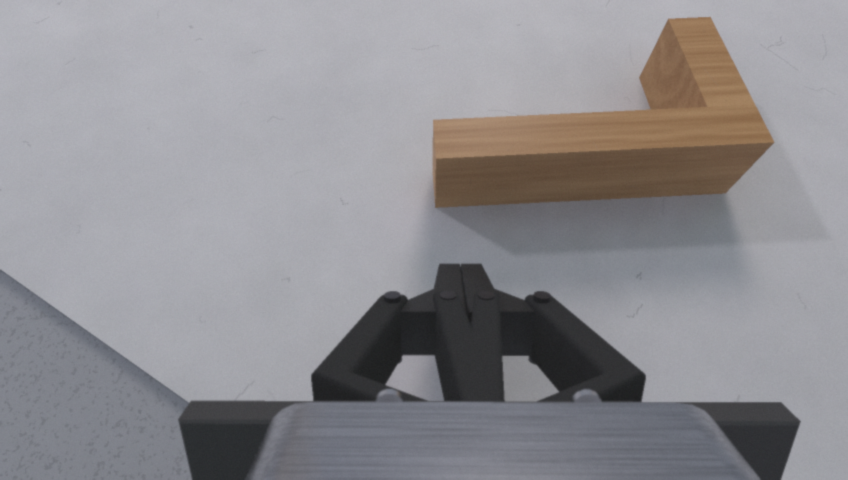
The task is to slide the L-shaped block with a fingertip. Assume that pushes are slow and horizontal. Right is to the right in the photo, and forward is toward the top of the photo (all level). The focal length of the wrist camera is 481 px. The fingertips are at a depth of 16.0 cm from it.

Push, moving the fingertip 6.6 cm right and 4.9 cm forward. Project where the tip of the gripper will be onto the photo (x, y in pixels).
(629, 163)

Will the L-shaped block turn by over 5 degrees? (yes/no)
no

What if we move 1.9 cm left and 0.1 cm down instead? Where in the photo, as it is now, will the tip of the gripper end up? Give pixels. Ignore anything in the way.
(402, 284)
